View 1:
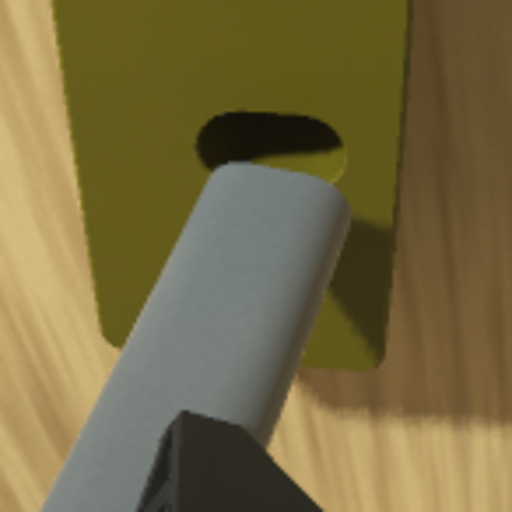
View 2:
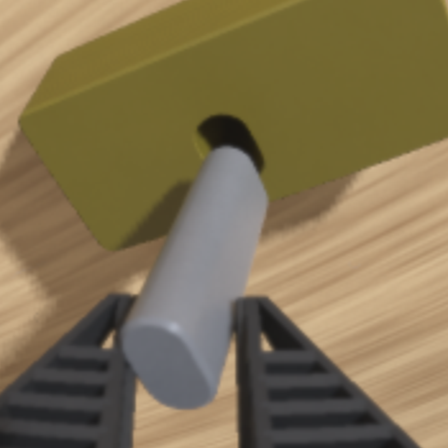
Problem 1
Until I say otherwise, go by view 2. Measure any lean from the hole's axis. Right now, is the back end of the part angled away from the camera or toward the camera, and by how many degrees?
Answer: Toward the camera, 7 degrees
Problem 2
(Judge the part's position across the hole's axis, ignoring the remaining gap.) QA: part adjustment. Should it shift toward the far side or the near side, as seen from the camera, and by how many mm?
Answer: Near side, 1.4 mm
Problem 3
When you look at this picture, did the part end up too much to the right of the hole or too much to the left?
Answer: right
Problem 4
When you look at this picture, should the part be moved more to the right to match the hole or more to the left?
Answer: left
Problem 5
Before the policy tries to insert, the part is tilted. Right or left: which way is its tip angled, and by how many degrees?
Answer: Right, 8 degrees
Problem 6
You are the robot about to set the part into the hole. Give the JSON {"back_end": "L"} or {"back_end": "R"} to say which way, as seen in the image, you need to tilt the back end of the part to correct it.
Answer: {"back_end": "R"}
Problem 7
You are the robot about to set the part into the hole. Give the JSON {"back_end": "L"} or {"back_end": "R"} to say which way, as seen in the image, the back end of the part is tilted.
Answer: {"back_end": "L"}
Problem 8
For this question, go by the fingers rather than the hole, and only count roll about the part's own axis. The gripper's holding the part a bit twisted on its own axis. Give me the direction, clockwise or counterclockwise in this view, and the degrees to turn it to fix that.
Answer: Clockwise, 26°
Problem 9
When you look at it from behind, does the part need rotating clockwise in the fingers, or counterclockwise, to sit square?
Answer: clockwise
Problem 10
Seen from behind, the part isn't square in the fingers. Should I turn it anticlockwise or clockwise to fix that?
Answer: clockwise
